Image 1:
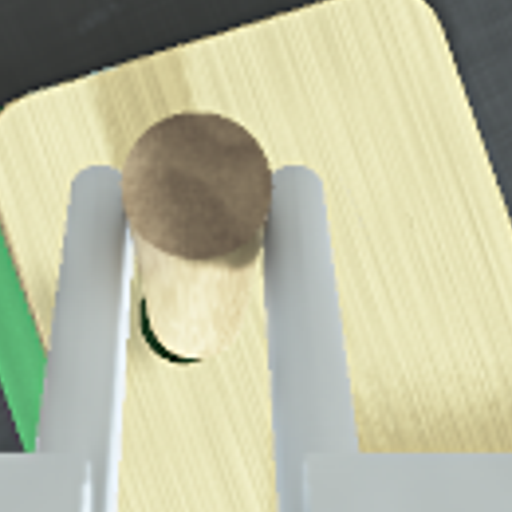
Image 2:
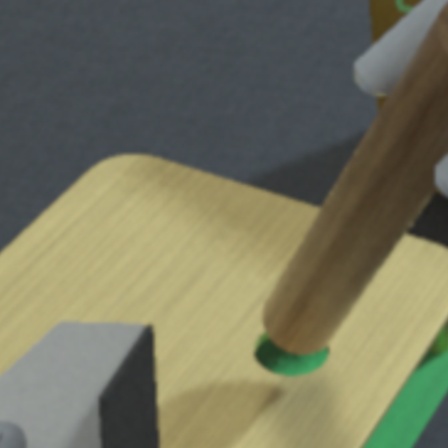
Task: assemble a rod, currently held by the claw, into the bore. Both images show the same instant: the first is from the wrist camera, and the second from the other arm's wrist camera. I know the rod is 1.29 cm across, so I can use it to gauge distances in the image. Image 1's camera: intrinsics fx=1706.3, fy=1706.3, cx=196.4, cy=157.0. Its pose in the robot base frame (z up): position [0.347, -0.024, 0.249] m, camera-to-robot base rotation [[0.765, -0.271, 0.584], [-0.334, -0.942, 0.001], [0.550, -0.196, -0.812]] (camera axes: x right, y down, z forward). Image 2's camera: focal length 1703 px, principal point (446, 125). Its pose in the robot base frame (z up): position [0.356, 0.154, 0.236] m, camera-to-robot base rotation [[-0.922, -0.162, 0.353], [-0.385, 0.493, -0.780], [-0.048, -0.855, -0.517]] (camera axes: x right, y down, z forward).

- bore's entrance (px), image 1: (182, 316)
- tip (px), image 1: (196, 310)
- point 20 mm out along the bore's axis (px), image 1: (252, 303)
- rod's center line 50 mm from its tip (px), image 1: (196, 248)
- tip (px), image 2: (299, 319)
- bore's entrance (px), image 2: (291, 350)
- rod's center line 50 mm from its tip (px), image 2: (398, 166)
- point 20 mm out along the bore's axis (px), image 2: (293, 258)
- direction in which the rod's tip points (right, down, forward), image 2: [-0.35, 0.53, 0.77]
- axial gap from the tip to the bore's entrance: 8.1 mm
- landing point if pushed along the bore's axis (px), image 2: (298, 355)
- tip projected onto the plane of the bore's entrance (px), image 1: (170, 315)
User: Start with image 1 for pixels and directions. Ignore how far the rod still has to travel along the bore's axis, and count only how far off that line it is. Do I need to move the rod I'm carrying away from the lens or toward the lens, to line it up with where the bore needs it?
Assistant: I need to move it away from the lens.
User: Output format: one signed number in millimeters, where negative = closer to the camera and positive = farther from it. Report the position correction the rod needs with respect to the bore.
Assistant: 1.8
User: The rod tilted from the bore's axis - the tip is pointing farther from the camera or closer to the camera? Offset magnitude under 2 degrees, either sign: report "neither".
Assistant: farther
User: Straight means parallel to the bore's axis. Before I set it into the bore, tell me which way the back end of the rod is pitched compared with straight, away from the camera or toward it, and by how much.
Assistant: Toward the camera by 26.1°
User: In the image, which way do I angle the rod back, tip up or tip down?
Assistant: Tip up
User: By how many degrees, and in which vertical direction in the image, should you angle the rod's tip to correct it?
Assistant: 7.1° up
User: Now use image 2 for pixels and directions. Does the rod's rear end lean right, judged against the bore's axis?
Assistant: yes
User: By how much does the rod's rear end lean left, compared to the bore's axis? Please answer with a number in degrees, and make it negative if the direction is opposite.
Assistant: -16.0
